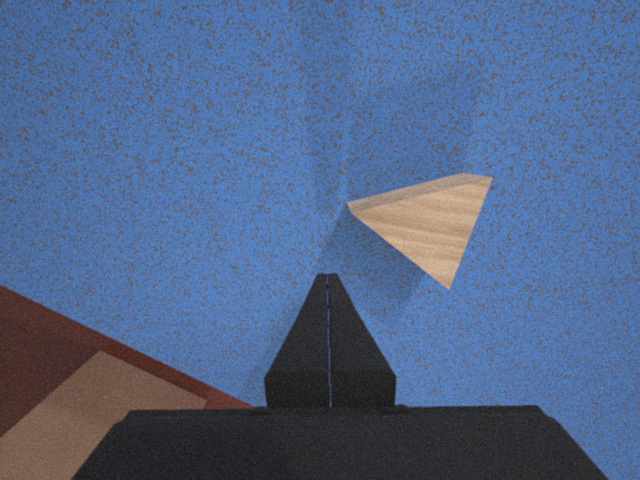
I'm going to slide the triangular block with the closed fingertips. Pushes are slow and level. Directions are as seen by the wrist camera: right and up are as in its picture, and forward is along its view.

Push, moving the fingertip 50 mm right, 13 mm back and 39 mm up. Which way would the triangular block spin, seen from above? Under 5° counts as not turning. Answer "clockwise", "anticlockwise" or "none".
clockwise
